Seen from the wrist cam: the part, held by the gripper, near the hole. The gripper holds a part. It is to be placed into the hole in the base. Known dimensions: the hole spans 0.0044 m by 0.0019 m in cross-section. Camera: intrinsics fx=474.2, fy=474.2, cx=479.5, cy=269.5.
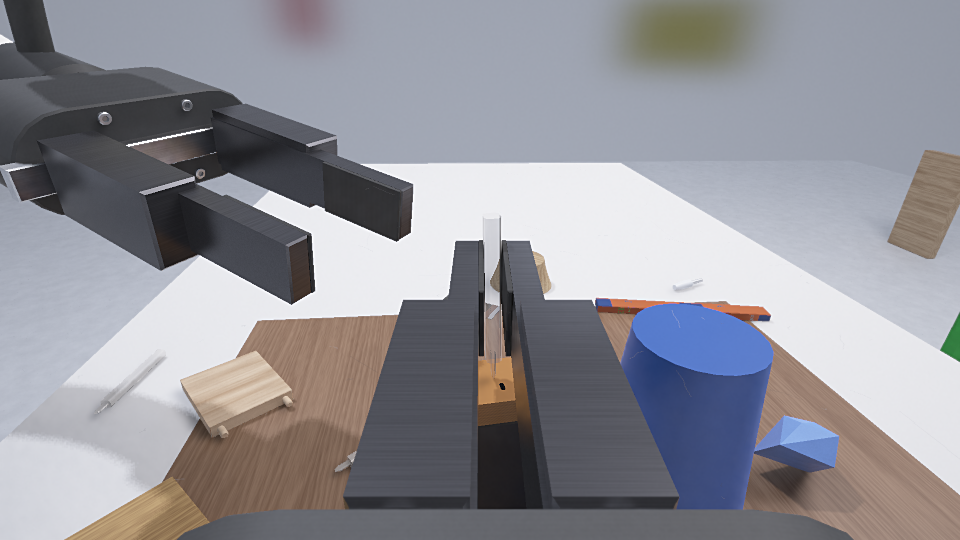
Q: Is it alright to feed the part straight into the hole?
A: No. Swing the part's top 2° right, pivoting on its tip. Move the part 3.7 mm right and 4.1 mm to the near side. Then guide it straight in.
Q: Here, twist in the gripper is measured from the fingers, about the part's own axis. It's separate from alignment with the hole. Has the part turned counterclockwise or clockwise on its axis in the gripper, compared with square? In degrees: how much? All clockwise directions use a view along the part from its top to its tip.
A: Hard to tell from this view: probably between 8° clockwise and 27° counterclockwise. I'd look again from closer, or from another side.
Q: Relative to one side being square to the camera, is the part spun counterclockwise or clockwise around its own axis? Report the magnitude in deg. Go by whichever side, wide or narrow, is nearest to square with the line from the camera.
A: Can't tell exactly from this view: somewhere between 2° counterclockwise and 37° counterclockwise. A closer look or another angle would help.
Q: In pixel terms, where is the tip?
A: [493, 377]
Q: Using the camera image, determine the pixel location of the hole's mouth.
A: [502, 386]
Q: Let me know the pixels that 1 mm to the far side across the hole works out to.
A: 1.6
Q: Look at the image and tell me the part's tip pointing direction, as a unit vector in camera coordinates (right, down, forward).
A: [0.02, 0.91, 0.42]
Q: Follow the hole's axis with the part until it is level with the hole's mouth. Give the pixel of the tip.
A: [493, 379]
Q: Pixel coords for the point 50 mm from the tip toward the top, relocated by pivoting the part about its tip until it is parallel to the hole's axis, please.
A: [497, 262]
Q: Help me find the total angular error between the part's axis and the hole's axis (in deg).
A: 2°
